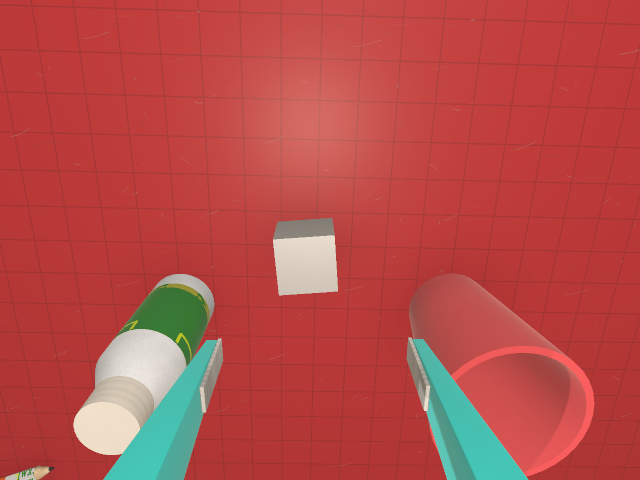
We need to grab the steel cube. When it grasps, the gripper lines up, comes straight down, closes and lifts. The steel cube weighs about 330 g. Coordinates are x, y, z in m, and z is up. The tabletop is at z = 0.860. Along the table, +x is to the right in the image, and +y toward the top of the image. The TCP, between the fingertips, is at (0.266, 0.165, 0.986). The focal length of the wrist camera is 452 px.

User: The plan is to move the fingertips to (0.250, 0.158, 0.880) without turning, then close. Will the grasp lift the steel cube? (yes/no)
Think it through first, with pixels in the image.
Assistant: Open fingertips: (230, 263) and (346, 263)
Their height above the table: 0.020 m
Way in: clear.
The fingers overlap it by 0.014 m from their tips.
Width at the pads: 0.034 m
Once gripped, the pads press on it head-on.
Weight: about 330 g
Center of mass: (306, 255), 0.004 m horizontally from the middle of where it's gripped
The pads can hold that.
Answer: yes
